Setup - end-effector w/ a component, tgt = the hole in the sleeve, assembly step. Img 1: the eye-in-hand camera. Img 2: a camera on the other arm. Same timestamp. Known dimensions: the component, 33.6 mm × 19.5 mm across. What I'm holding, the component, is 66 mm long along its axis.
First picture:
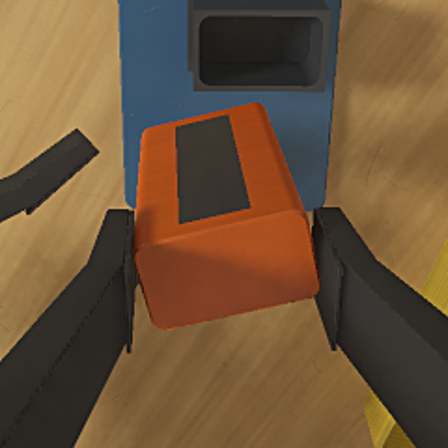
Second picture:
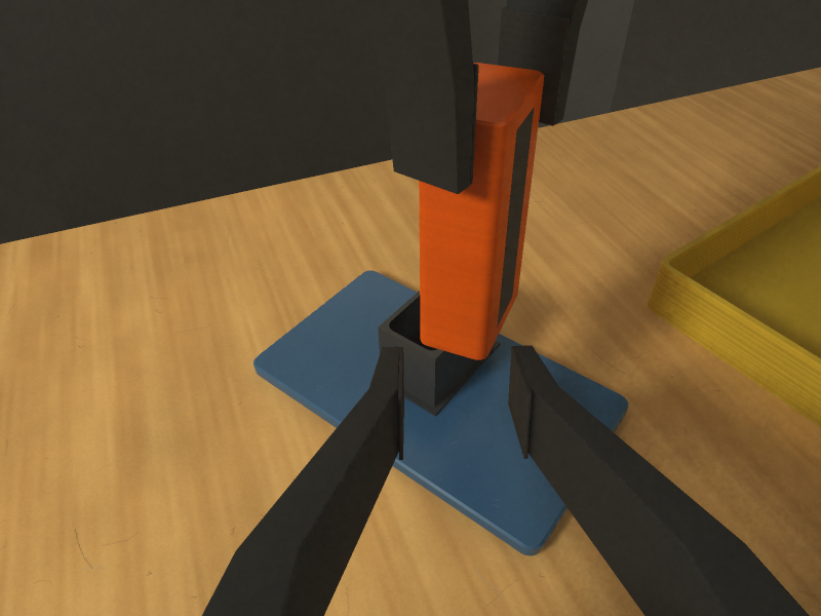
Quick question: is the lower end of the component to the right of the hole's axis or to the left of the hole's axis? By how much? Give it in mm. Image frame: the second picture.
right, 9.8 mm
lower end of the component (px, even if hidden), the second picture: (471, 316)
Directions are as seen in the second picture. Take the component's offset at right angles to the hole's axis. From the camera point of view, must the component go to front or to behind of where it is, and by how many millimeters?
To behind, 23.1 mm
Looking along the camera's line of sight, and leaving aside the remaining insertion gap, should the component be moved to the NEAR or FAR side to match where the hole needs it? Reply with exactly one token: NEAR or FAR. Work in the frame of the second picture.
FAR
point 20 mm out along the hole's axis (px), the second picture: (441, 265)
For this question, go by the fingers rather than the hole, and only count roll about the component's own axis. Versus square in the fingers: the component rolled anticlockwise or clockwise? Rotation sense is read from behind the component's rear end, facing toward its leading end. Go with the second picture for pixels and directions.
anticlockwise
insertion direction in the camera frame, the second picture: [0.00, 0.73, 0.68]
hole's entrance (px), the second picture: (439, 310)
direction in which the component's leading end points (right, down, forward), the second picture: [0.01, 0.77, 0.64]
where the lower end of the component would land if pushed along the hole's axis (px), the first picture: (208, 120)
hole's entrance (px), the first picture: (260, 51)
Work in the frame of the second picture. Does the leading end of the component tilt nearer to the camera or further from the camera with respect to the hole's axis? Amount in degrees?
nearer, 3°
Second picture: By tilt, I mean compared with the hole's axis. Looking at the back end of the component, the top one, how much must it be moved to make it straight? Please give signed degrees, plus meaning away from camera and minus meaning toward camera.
-3°
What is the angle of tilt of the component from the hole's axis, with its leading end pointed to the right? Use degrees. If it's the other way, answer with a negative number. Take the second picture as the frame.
0
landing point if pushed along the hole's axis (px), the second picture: (467, 363)
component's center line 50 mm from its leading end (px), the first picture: (222, 234)
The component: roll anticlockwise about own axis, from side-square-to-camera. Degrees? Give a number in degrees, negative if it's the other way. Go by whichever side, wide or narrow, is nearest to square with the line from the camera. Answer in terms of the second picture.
-17
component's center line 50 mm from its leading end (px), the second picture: (480, 156)
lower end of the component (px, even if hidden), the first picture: (209, 147)
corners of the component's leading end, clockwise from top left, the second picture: (460, 277), (517, 291), (483, 361), (419, 343)
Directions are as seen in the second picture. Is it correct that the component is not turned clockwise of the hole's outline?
Yes
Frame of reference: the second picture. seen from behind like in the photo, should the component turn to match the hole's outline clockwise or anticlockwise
clockwise
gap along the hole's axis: 20.3 mm
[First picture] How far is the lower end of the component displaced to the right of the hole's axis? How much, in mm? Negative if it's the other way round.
-16.7
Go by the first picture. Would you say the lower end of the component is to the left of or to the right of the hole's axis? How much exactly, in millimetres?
left, 16.7 mm
